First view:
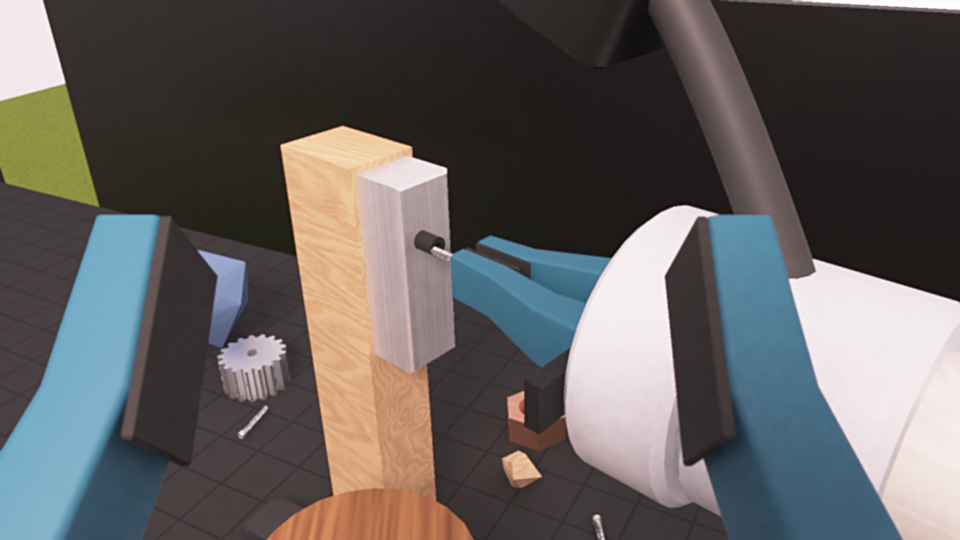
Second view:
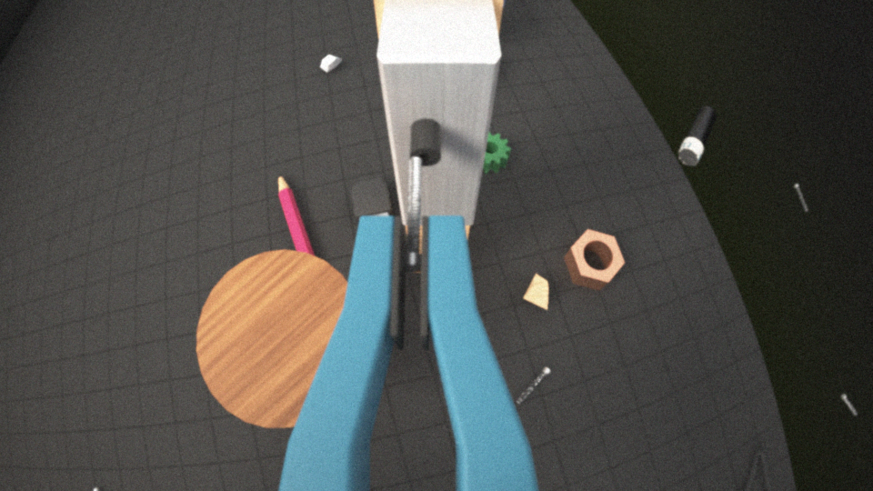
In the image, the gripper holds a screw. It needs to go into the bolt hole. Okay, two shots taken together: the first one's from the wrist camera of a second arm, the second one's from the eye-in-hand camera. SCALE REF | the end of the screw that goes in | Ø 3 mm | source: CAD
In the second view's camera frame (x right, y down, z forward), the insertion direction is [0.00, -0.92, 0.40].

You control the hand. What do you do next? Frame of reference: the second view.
Move the screw 2.3 mm right and 0.8 mm closer to the camera. Then guide it straight in.

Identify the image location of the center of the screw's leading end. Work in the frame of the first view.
[433, 250]

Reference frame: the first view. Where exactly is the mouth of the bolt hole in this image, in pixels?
[438, 246]

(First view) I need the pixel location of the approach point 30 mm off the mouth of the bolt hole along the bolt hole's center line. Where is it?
[499, 271]

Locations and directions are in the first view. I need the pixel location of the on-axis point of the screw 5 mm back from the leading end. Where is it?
[443, 254]

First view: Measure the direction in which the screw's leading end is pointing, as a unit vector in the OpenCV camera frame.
[-0.73, -0.30, 0.61]

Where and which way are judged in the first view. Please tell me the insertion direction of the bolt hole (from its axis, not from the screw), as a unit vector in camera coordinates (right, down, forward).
[-0.73, -0.30, 0.61]

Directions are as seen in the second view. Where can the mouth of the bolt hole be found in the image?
[425, 157]

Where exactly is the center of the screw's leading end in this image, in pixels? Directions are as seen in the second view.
[415, 159]

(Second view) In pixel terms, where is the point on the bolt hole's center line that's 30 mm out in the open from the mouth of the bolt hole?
[423, 279]

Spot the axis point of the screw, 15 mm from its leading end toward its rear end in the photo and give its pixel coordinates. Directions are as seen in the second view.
[414, 216]

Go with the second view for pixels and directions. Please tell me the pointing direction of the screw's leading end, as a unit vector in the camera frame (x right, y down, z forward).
[0.00, -0.92, 0.40]

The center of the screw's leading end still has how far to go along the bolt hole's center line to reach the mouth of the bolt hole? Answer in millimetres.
0.2 mm

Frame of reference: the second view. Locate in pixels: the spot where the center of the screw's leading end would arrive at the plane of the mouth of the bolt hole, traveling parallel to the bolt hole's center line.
[415, 159]

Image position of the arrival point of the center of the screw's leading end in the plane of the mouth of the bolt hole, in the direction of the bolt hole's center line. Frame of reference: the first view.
[433, 250]
